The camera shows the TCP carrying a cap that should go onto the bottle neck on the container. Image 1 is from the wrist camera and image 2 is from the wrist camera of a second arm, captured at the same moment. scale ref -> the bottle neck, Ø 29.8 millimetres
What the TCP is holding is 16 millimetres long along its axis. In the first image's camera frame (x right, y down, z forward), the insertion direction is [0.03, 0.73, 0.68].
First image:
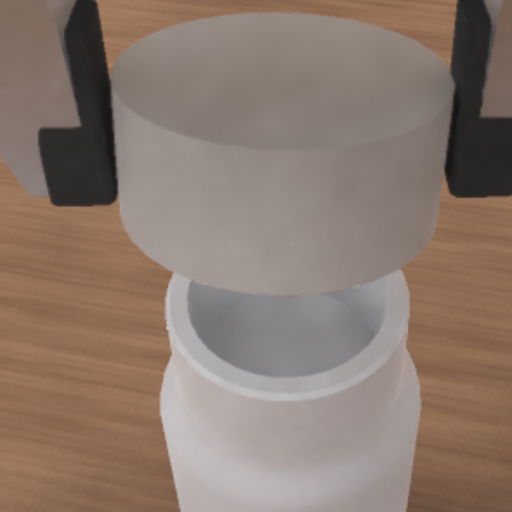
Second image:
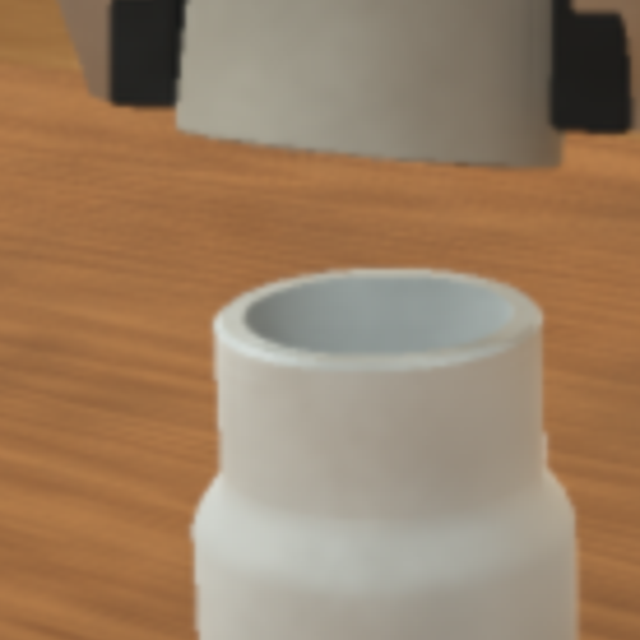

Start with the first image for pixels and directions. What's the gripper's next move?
Swing the cap's top 3.2° to the left and 12.9° nearer to the camera, pivoting on its bottom. Move the cap 0.6 mm to the right. Then guide it straight on.
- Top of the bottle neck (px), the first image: (287, 293)
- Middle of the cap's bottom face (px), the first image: (279, 202)
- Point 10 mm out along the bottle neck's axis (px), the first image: (285, 237)
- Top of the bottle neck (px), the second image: (377, 313)
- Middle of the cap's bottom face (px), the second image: (367, 148)
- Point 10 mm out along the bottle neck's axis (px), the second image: (374, 207)
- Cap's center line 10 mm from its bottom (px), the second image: (378, 36)
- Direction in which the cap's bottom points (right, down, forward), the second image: [-0.09, 0.99, 0.12]
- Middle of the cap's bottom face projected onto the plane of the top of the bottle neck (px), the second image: (371, 312)
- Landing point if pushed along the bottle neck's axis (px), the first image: (282, 292)
